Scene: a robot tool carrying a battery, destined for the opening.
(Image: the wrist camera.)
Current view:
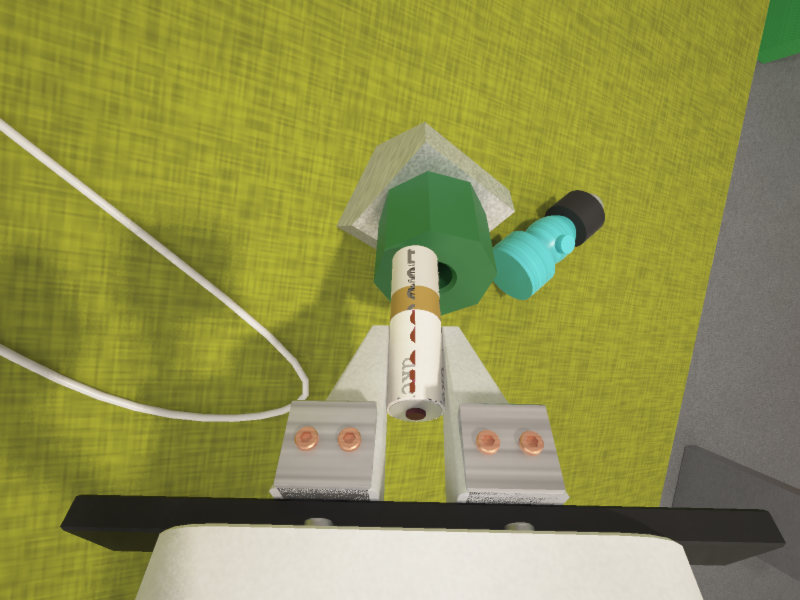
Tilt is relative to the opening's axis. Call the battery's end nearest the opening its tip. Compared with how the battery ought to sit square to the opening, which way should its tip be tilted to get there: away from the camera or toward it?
Away from the camera

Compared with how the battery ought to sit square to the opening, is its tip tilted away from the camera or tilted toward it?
Toward it

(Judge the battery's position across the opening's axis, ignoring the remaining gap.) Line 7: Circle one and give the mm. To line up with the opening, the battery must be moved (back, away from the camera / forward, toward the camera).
Back, away from the camera, 16.3 mm

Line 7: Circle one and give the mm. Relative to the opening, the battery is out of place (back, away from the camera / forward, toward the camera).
Forward, toward the camera, 16.3 mm

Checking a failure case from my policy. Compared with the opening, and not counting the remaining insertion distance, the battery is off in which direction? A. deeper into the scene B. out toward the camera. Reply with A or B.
B

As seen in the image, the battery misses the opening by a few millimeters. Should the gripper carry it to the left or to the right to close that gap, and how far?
To the right, 5.5 mm

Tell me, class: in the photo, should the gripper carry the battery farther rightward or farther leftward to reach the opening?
It should carry it farther rightward.
